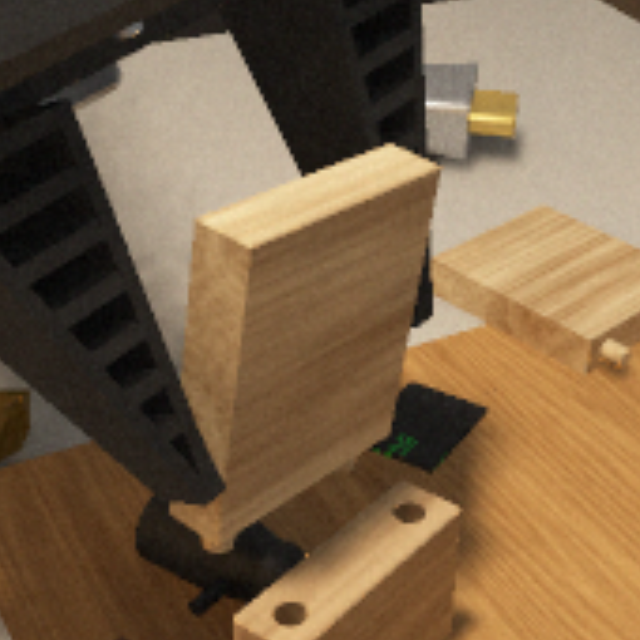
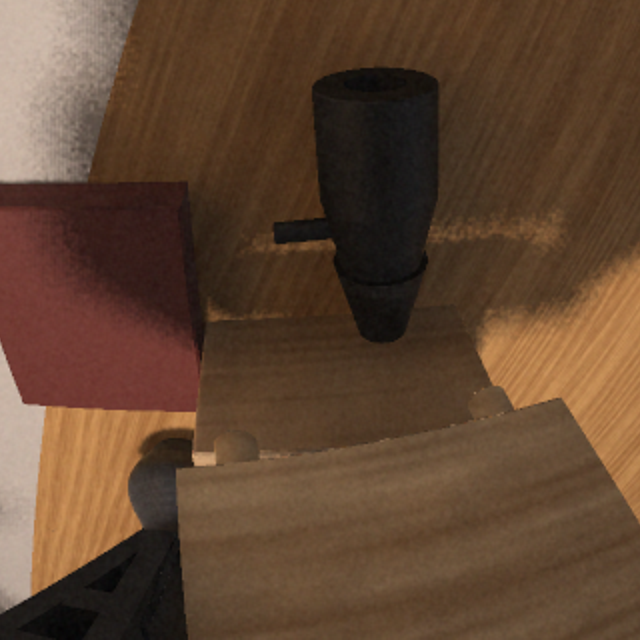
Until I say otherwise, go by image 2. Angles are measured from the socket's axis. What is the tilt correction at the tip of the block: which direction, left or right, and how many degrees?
Right, 5°

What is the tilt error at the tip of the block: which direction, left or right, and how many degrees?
Left, 5°

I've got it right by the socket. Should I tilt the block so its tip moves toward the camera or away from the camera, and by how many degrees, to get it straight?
Tip away from the camera, 6°

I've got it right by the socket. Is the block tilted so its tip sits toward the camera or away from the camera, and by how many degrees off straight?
Tip toward the camera, 6°

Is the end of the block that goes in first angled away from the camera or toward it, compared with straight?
toward

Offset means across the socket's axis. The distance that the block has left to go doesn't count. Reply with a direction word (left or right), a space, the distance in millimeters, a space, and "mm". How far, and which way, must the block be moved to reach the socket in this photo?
left 3.0 mm

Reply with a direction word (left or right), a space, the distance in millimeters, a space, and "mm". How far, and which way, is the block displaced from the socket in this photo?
right 3.0 mm

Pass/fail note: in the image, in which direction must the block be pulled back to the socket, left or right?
Left

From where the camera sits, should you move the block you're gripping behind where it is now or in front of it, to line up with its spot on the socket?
Behind
